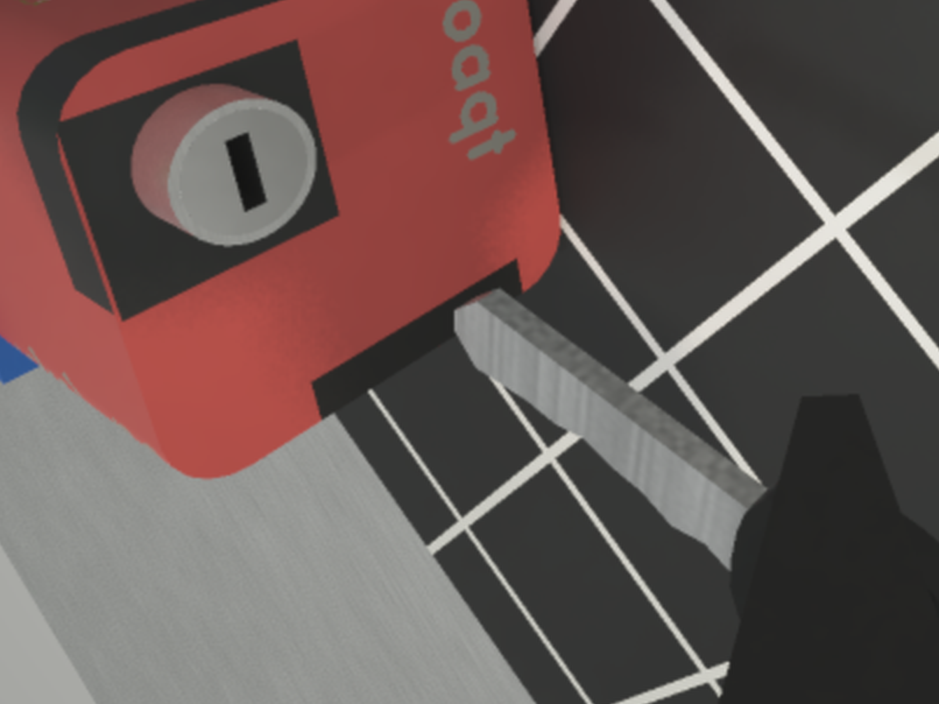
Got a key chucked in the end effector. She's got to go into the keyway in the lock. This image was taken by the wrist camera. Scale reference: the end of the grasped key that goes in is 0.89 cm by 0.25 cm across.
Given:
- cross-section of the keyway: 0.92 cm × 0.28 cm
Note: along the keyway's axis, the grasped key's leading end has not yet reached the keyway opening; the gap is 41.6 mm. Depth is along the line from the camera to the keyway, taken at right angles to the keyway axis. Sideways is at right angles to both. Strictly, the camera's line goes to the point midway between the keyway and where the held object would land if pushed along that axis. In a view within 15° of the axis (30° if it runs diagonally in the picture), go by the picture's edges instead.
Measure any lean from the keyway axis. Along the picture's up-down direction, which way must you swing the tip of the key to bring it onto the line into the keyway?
Downward
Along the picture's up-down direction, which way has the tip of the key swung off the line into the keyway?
Upward
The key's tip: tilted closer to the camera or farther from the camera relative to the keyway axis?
Closer
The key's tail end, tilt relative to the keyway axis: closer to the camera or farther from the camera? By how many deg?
11° farther
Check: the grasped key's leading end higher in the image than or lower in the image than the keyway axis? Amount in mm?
3.6 mm lower
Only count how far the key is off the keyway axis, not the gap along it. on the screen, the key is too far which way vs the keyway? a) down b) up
a
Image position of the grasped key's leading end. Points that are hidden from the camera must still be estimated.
(465, 313)
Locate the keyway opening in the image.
(246, 172)
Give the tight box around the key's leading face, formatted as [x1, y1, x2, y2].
[454, 296, 477, 331]
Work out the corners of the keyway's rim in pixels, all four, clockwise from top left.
(224, 141), (248, 131), (267, 202), (244, 212)
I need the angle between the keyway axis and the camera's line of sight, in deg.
33
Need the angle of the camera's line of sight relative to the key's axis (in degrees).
57
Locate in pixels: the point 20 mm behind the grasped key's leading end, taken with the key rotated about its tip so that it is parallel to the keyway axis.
(620, 387)
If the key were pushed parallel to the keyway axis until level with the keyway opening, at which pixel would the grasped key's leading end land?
(229, 200)
